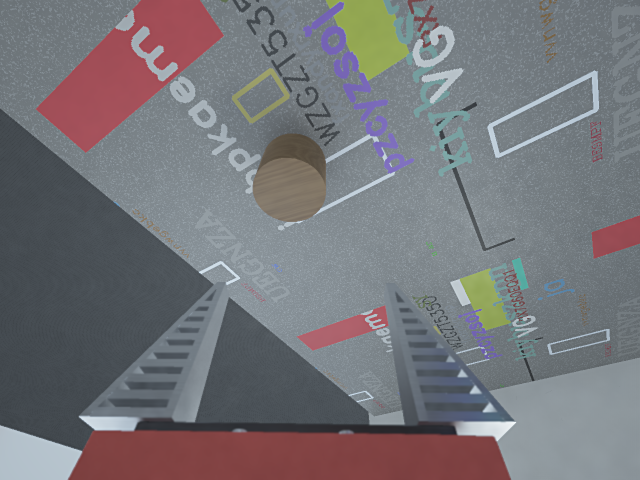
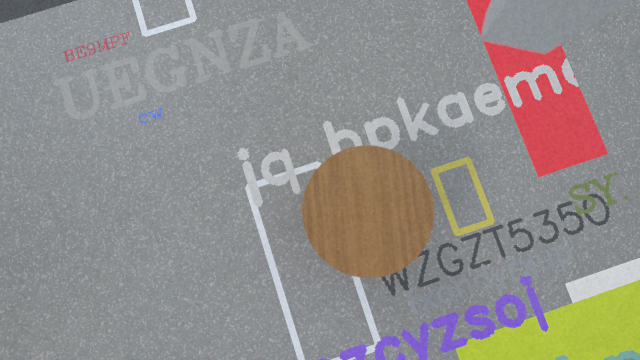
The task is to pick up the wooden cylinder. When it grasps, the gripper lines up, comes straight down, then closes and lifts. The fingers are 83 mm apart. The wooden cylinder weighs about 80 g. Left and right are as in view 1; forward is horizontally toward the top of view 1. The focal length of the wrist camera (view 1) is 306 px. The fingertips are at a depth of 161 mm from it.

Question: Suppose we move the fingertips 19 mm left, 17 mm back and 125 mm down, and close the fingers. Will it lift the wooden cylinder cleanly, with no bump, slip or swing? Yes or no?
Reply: Yes
